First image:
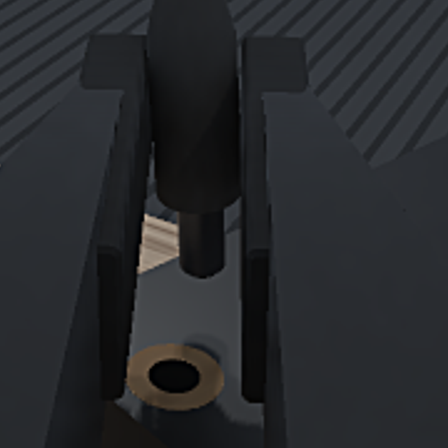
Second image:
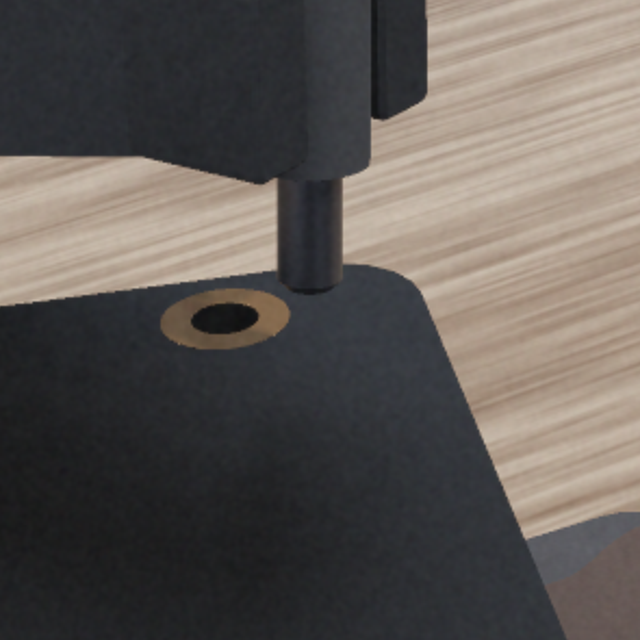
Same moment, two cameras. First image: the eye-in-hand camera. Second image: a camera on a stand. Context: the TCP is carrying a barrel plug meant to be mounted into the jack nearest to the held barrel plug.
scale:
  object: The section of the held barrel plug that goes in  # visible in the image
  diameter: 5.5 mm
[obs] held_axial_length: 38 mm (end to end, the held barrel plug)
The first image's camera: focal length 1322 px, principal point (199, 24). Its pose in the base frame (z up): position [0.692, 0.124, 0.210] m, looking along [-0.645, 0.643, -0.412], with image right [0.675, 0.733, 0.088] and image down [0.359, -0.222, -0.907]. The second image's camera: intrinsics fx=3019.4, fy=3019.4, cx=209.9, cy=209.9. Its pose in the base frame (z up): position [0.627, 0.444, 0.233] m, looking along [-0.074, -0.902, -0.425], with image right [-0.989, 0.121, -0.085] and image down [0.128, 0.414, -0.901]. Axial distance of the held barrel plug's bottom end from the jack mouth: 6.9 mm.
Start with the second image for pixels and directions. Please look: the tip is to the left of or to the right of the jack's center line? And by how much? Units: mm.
Right, 7 mm
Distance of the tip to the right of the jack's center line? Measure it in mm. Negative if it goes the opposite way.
7
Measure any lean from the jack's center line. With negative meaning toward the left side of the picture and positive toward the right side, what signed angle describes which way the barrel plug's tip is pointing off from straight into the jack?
-4°
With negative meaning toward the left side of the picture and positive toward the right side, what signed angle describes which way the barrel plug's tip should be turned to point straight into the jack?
+4°
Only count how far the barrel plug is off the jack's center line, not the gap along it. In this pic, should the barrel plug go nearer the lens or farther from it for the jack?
Farther
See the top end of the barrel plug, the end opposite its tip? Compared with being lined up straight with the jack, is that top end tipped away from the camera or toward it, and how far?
Away from the camera, 6 degrees.
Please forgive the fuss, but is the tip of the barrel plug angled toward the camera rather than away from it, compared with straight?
Yes
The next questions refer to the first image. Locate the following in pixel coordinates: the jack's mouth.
(174, 376)
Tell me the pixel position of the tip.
(203, 269)
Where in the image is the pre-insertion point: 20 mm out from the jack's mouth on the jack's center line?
(189, 227)
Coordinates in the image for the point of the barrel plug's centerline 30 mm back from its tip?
(191, 42)
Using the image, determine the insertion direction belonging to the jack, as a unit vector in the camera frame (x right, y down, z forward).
[-0.09, 0.91, 0.41]
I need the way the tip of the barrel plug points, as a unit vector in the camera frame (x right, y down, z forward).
[0.04, 0.91, 0.42]
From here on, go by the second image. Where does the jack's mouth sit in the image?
(224, 318)
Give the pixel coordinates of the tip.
(309, 286)
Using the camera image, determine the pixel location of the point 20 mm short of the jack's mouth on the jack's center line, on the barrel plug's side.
(205, 109)
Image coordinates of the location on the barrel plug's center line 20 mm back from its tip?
(309, 56)
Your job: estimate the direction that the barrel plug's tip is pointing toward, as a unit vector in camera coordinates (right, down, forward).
[0.01, 0.95, 0.33]
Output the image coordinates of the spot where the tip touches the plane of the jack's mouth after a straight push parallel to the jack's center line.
(315, 359)
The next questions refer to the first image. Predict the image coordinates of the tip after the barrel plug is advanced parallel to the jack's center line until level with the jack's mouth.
(197, 316)
